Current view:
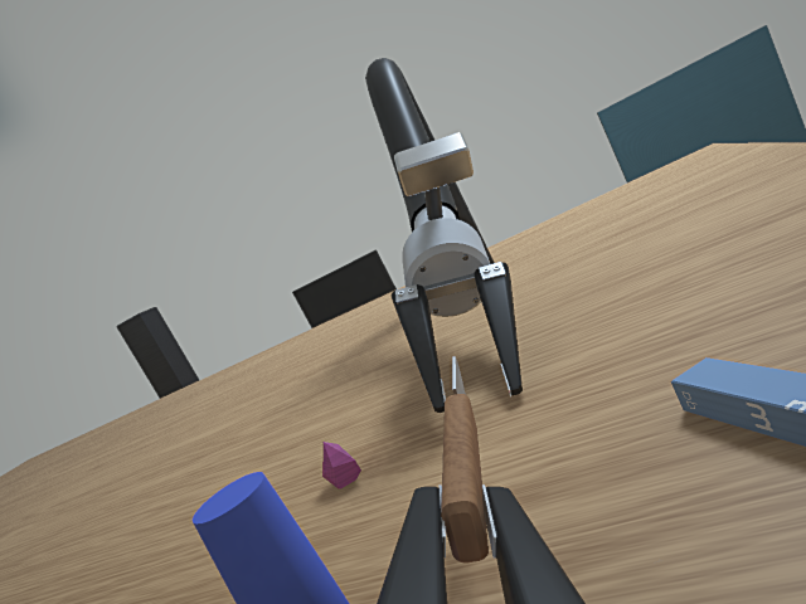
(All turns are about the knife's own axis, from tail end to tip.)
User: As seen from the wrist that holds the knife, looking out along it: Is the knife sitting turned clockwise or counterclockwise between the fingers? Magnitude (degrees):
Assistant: counterclockwise, 14°
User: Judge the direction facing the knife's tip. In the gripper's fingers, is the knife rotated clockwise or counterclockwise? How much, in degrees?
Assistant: clockwise, 14°
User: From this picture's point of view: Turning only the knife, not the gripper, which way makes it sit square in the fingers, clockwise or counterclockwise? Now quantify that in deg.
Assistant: clockwise, 14°
